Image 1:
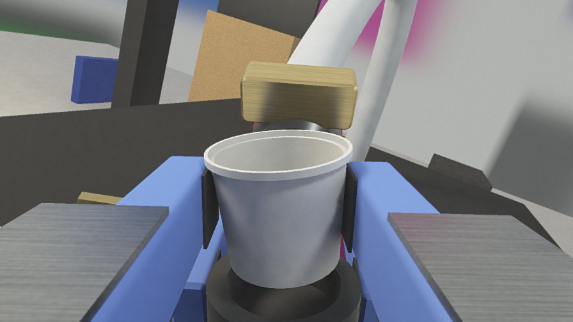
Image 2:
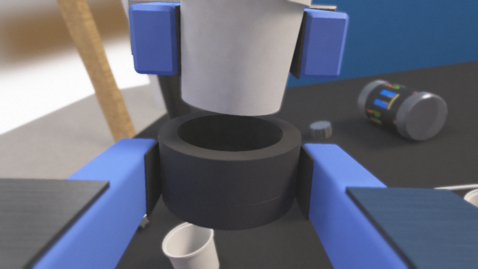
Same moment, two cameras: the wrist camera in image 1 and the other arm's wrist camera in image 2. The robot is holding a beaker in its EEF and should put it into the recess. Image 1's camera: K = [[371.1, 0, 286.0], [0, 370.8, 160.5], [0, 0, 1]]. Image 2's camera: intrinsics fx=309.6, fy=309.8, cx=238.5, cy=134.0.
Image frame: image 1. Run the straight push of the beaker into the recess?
Not yet. Tilt the beaker's tail end 5° right, pivoting on its leading end. Shift the beaker 1.6 mm farther from the camera. Then slide it straight in.
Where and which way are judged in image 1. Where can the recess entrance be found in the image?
(283,278)
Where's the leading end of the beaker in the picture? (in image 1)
(284,253)
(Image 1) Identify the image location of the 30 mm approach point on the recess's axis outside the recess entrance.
(287,194)
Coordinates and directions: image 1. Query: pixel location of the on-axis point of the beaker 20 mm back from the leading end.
(281,195)
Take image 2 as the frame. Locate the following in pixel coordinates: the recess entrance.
(230,130)
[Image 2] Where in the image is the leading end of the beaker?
(231,100)
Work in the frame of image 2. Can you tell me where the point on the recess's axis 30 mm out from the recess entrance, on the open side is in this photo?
(233,42)
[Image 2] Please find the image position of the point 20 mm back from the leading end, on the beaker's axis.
(238,41)
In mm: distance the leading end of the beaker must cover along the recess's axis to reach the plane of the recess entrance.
10.5 mm
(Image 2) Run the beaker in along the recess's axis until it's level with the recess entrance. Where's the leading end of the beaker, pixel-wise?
(230,128)
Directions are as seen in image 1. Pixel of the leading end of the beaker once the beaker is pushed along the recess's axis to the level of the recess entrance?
(283,281)
